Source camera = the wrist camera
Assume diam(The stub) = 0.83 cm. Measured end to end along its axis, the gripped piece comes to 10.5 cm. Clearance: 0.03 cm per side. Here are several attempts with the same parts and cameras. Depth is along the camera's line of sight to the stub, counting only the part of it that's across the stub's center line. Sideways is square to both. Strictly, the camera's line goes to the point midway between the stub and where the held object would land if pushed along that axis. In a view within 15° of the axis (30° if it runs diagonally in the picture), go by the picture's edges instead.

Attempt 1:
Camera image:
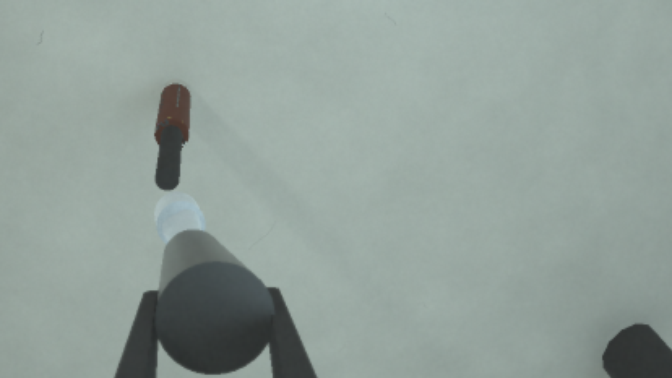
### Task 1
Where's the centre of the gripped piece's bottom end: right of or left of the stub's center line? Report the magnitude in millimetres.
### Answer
3.9 mm right
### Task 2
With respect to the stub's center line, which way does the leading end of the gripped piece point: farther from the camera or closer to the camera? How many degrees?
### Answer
17° farther
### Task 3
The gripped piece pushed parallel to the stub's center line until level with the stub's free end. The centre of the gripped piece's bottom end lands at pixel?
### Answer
(179, 174)
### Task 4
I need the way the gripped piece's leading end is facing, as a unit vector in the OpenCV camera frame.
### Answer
[-0.15, 0.01, 0.99]

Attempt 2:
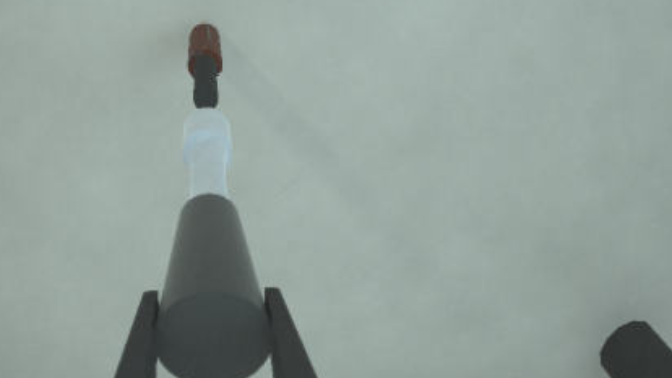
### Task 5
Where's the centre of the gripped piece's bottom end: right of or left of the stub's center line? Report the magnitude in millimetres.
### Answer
0.0 mm
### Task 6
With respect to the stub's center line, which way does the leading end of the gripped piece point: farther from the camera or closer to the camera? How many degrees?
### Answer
0°
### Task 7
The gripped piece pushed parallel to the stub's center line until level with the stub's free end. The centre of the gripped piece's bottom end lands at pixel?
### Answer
(205, 99)
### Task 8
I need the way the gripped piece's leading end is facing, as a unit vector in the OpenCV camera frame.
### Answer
[-0.06, -0.27, 0.96]

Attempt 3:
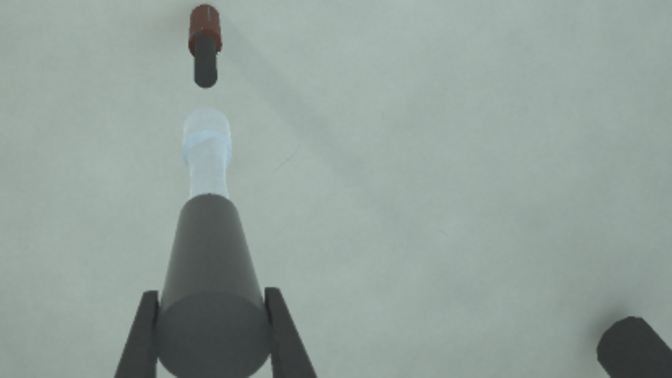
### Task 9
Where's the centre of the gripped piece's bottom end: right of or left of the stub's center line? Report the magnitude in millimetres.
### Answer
0.1 mm right
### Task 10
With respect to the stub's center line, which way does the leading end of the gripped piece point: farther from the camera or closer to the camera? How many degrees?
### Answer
2° farther
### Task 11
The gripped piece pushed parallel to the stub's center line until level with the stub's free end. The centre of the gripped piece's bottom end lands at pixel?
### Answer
(205, 83)
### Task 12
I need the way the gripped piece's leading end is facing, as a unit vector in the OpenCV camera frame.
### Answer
[-0.06, -0.27, 0.96]

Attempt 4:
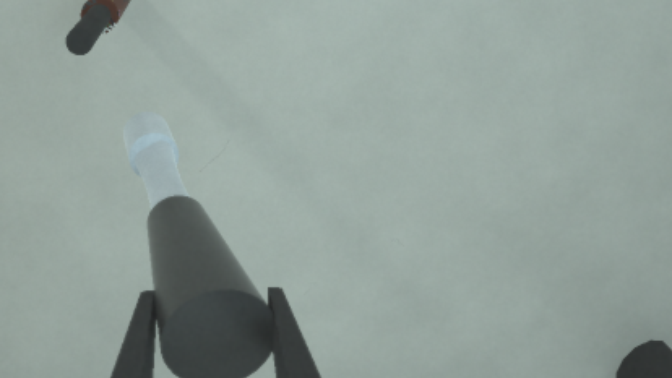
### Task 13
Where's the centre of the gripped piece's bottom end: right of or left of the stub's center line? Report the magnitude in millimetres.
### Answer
28.6 mm right
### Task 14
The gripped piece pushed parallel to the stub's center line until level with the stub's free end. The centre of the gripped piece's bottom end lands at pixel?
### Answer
(148, 122)
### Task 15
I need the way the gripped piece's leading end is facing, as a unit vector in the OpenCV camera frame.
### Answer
[-0.23, -0.26, 0.94]

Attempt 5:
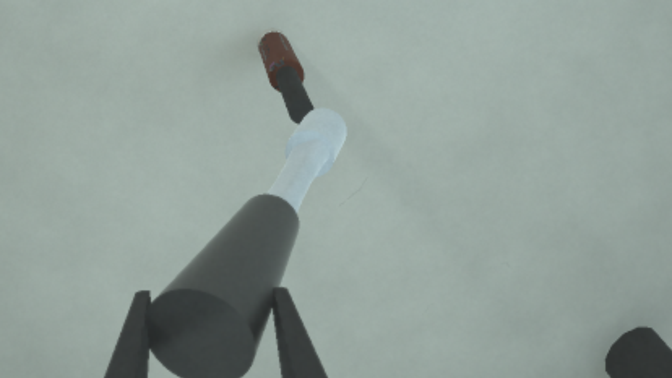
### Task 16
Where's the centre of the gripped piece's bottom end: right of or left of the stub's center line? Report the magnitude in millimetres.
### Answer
3.9 mm right
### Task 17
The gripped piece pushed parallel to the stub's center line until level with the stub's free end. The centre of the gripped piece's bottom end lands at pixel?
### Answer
(310, 101)
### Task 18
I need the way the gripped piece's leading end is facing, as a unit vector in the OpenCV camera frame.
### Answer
[0.29, -0.27, 0.92]

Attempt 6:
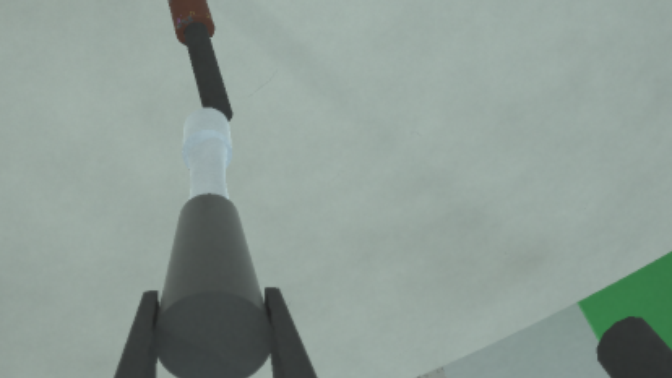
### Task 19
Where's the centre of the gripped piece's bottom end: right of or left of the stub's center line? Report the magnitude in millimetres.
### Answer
4.5 mm left
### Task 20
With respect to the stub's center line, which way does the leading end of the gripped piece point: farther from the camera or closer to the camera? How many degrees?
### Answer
25° farther
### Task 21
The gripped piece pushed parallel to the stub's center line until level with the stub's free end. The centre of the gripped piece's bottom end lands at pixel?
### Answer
(203, 115)
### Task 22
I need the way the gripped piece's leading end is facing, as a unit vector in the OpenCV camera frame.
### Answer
[-0.06, -0.27, 0.96]

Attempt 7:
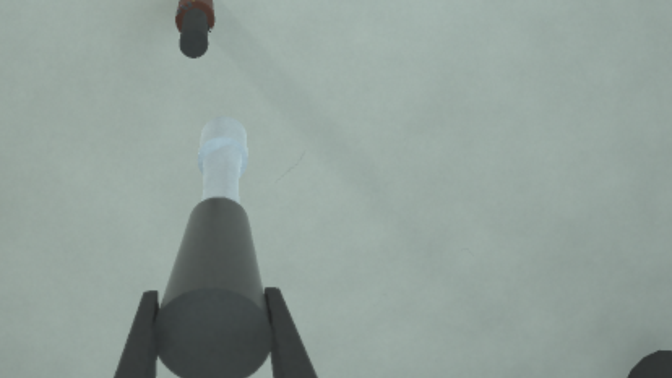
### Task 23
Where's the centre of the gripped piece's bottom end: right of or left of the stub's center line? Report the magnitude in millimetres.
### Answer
8.3 mm right
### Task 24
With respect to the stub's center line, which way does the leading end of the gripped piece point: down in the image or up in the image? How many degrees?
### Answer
0°
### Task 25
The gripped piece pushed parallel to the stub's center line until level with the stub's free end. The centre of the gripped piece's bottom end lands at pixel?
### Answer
(223, 135)
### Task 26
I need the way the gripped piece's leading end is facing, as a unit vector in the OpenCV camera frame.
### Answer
[-0.01, -0.24, 0.97]

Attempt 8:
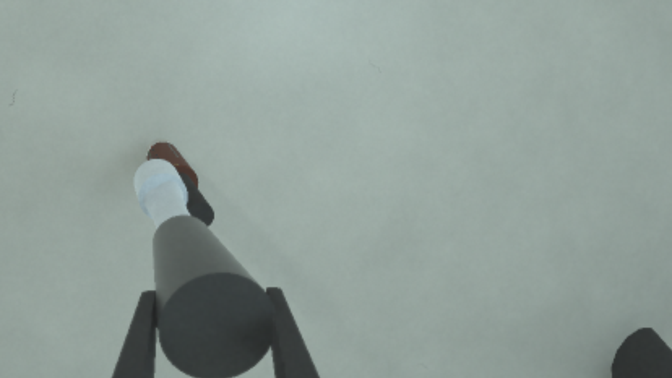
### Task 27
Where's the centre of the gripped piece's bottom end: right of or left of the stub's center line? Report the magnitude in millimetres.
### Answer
6.1 mm left
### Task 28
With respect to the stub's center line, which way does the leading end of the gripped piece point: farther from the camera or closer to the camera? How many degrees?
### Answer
0°
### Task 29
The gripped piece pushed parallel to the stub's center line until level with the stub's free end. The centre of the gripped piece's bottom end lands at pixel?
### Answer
(155, 179)
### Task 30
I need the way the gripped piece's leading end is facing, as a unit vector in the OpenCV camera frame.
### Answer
[-0.21, -0.10, 0.97]
